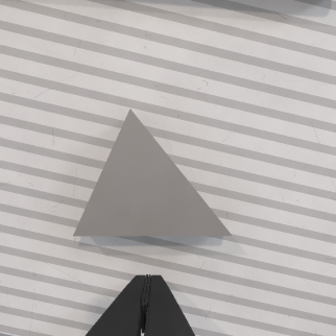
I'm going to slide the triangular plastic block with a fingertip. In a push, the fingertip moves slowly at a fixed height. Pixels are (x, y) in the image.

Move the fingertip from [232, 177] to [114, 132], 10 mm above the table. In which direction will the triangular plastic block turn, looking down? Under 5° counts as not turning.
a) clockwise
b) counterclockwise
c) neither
b
